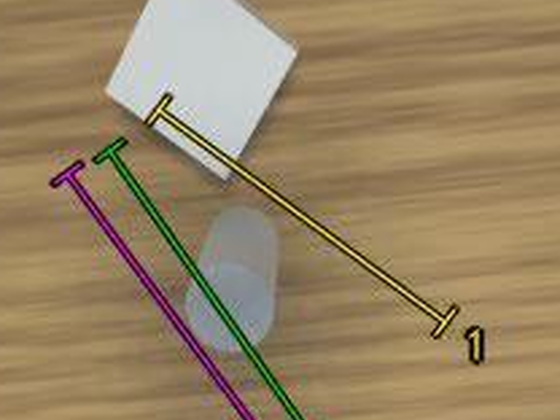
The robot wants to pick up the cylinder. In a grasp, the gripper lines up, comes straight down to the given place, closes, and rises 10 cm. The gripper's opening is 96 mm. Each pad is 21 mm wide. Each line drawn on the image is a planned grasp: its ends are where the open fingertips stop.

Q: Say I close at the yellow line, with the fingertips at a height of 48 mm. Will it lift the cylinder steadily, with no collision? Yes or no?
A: No
